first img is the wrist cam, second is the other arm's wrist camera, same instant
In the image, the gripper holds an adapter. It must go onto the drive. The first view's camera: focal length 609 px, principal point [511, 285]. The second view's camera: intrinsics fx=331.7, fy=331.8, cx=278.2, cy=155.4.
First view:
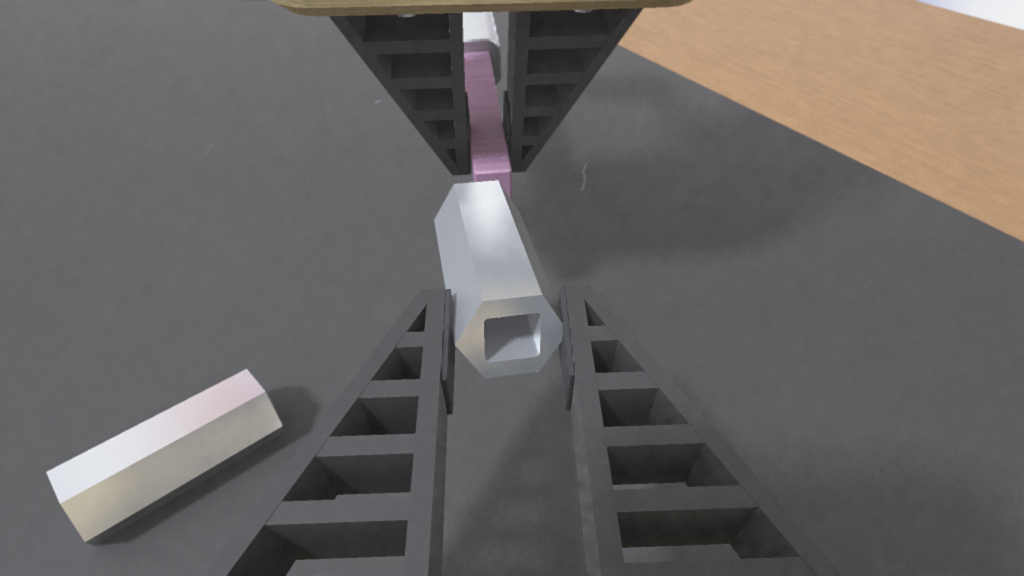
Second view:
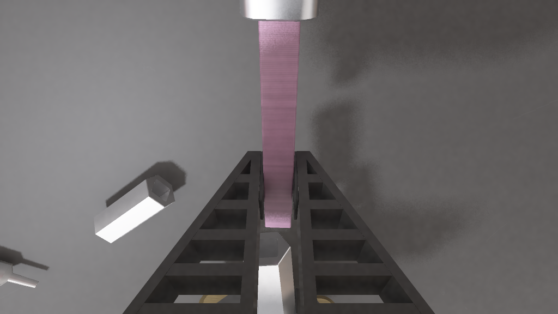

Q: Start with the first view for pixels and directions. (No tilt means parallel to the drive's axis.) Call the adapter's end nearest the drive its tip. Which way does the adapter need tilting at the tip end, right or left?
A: Right
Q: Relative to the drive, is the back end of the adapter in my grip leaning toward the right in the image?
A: Yes
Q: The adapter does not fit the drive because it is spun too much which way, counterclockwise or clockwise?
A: clockwise
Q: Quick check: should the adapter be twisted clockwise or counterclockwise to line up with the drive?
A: counterclockwise
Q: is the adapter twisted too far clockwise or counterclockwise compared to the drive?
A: clockwise
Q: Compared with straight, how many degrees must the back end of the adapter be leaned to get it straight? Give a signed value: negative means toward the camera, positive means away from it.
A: +7°
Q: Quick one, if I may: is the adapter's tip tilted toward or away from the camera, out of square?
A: Away
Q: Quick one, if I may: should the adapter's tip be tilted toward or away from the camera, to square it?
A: Toward
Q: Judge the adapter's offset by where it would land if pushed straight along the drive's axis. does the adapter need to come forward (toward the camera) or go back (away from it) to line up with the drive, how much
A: back, 2.9 mm
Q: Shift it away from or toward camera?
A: Away
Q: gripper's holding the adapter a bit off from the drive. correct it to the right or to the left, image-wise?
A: to the right
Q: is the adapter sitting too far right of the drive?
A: no
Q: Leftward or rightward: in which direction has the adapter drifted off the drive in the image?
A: Leftward
